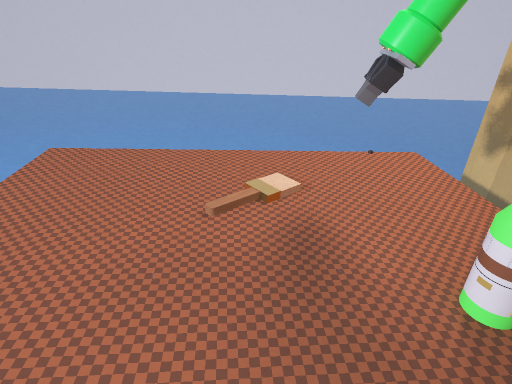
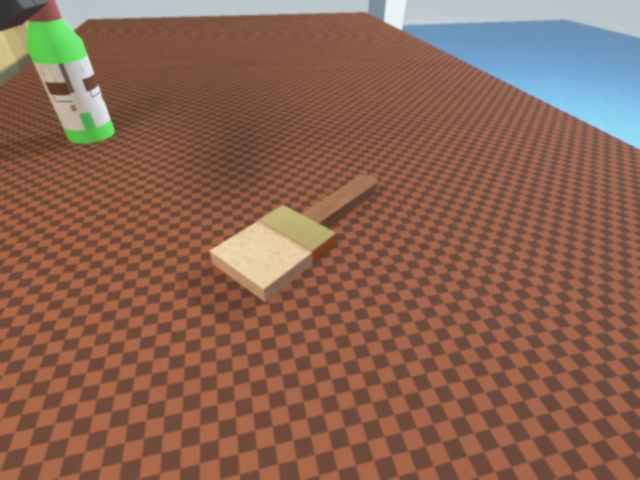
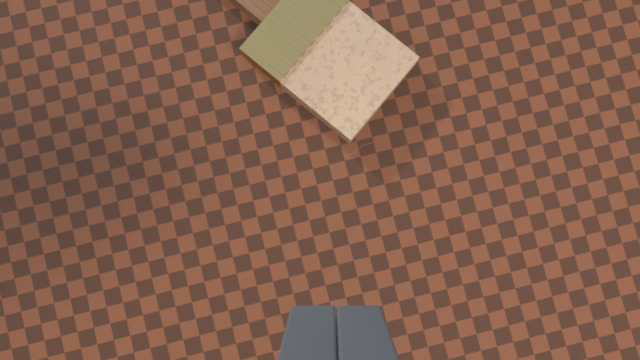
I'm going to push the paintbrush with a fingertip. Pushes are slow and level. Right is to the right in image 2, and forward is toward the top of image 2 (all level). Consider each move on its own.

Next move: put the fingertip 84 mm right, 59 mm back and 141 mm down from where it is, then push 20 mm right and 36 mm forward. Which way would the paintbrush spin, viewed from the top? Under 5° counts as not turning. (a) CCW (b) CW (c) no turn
c

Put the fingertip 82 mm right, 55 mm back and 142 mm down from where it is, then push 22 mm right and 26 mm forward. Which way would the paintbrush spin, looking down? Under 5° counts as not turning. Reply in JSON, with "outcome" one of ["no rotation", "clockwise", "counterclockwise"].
{"outcome": "no rotation"}

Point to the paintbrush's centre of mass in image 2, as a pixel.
(300, 230)

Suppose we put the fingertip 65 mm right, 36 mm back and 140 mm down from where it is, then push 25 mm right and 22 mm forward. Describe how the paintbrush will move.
It slides along with almost no turn.

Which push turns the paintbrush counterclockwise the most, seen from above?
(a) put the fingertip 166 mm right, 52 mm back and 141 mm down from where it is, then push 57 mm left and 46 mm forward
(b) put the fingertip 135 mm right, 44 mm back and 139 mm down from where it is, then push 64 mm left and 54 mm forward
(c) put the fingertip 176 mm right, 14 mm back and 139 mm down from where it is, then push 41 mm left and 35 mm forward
(c)

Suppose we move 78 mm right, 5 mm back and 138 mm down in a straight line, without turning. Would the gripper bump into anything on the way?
Yes.
